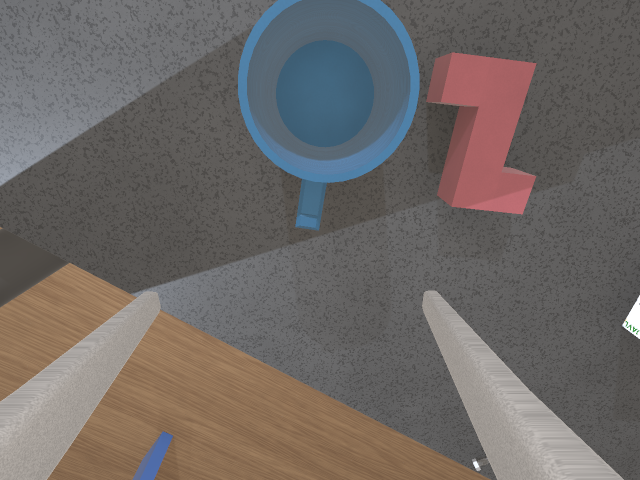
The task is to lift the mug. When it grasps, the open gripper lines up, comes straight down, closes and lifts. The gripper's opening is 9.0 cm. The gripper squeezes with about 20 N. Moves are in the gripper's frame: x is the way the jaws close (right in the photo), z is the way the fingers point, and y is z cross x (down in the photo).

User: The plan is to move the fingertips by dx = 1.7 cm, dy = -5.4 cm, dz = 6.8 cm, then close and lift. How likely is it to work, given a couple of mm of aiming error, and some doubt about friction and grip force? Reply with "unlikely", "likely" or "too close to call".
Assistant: likely
